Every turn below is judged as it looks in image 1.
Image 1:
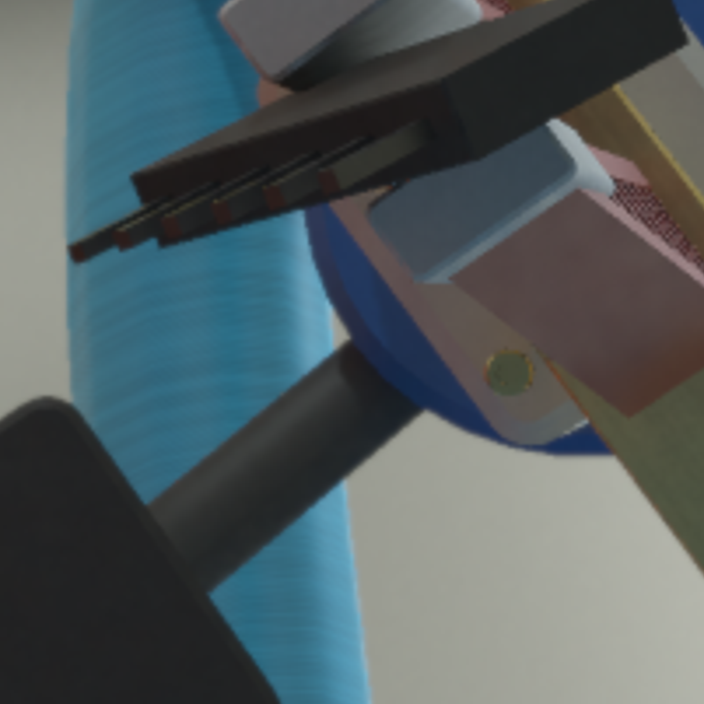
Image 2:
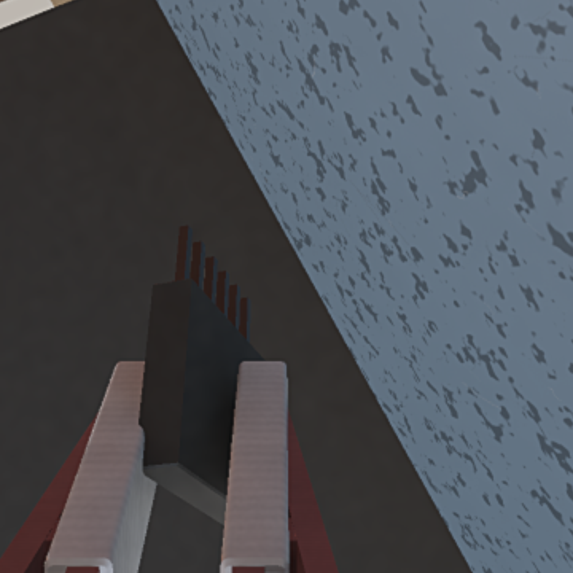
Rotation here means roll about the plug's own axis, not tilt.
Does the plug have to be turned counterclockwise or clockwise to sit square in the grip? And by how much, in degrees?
19° counterclockwise
